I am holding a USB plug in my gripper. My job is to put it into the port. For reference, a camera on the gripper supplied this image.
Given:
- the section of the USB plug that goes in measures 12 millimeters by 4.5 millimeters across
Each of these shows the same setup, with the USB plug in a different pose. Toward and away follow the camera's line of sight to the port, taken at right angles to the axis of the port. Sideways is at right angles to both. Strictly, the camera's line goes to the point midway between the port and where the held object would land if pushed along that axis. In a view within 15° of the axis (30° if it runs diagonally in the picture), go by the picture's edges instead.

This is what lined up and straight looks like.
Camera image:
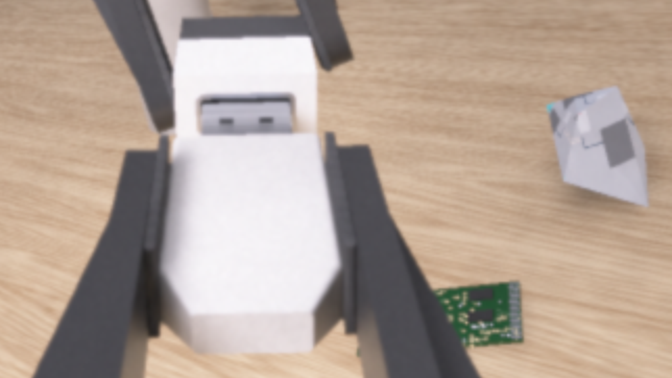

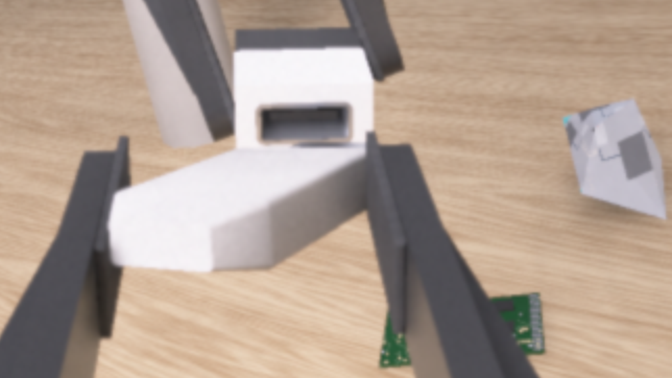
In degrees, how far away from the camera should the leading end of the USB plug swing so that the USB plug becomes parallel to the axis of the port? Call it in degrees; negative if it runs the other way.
-20
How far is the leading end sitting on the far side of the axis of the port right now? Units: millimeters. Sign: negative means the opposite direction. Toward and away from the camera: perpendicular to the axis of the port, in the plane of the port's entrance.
2.2
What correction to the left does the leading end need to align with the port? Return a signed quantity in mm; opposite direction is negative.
4.3
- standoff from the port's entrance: 7.9 mm

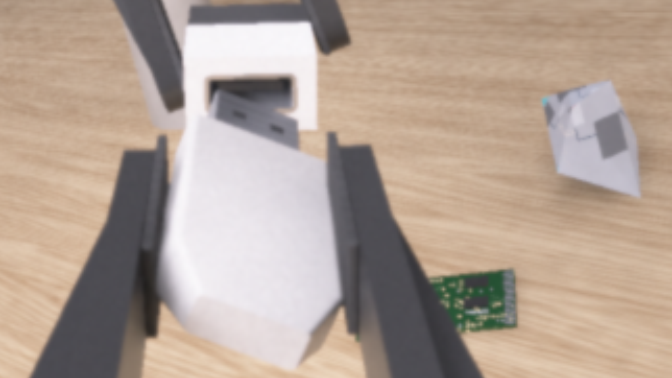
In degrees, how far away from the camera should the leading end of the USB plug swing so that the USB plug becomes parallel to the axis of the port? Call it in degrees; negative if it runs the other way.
0
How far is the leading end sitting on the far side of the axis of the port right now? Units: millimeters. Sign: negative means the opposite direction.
-1.8
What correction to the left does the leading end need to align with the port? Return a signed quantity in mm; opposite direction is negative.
0.1
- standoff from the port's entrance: 11.7 mm

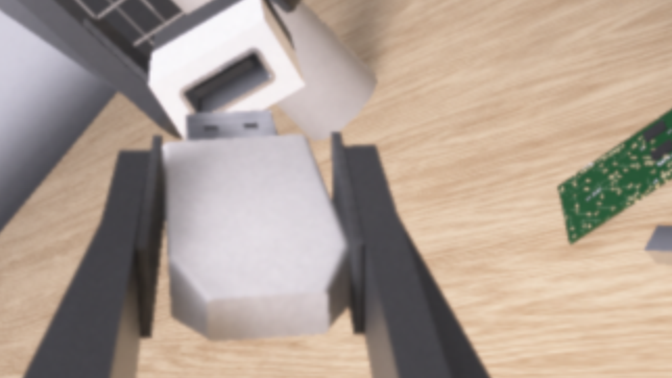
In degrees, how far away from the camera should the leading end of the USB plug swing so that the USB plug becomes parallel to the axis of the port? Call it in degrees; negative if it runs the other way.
-2
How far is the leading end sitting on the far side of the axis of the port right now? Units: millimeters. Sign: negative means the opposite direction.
1.7
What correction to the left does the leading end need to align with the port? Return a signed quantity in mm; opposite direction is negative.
-0.4
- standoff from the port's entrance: 10.5 mm

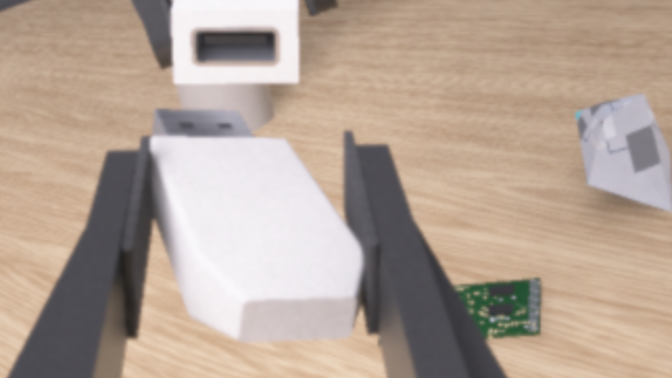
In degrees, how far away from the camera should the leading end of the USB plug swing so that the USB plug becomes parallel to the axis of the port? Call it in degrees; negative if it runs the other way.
-3
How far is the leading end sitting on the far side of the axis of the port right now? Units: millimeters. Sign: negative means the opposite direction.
4.3
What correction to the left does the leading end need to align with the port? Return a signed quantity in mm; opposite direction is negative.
-3.8
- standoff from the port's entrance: 21.0 mm

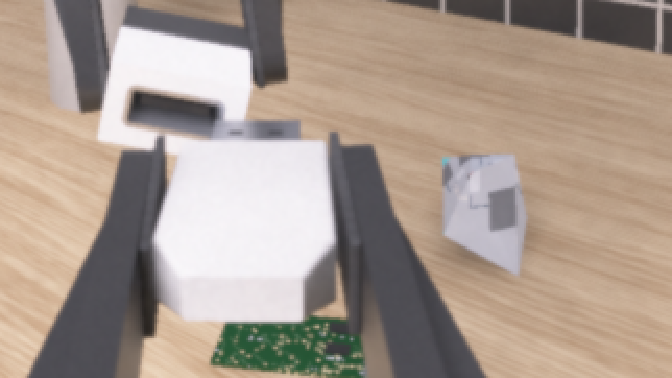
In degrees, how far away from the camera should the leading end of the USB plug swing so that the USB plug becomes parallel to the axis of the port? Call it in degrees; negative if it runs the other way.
-8
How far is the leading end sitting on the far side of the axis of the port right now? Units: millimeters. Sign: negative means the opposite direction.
2.0
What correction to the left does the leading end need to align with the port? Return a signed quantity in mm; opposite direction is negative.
11.8
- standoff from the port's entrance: 1.4 mm

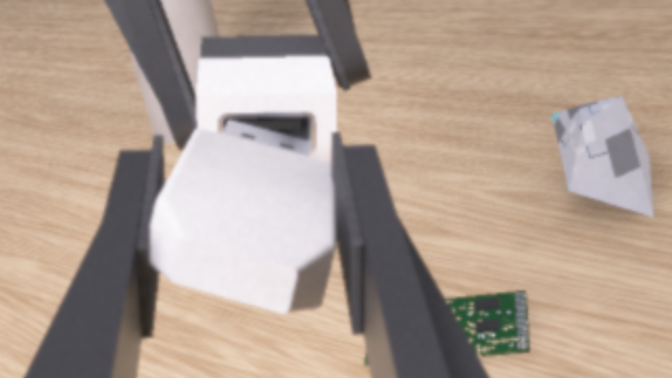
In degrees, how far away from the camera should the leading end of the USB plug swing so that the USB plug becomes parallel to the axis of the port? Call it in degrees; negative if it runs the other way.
-12
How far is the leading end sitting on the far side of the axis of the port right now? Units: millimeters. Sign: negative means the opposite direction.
-0.1
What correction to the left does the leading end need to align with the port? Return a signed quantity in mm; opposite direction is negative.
-0.2
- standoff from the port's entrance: 4.0 mm

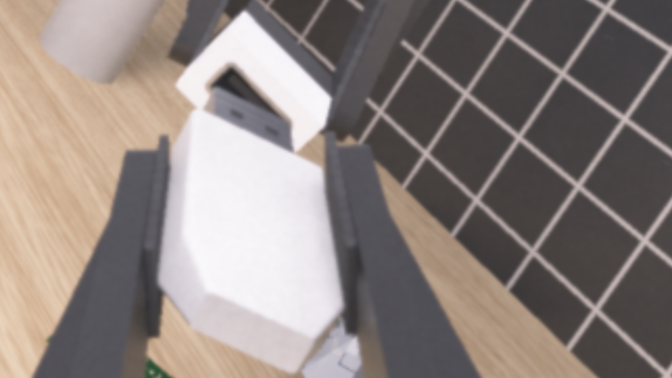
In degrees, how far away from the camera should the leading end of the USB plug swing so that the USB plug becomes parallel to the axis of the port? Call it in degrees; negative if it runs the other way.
2
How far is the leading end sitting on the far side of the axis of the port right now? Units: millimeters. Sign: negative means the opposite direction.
-2.8
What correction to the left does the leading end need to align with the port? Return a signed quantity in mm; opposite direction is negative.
0.4
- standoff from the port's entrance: 12.0 mm
